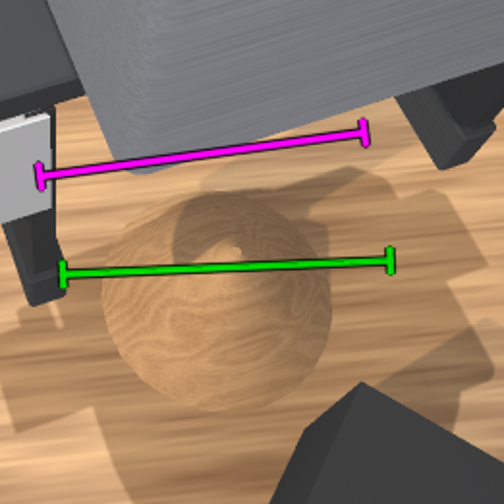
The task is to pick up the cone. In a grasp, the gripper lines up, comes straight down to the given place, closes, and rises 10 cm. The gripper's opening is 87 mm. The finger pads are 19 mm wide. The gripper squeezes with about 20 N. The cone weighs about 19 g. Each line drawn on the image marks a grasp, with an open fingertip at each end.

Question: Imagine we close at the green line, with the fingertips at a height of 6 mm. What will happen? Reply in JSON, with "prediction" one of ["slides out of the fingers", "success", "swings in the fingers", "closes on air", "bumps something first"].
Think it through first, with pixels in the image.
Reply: Open fingertips: [62, 274] and [390, 260]
Way in: clear.
The fingers overlap it by 25 mm from their tips.
They meet a corner or a slope.
That's too steep for friction to hold.
Answer: {"prediction": "slides out of the fingers"}
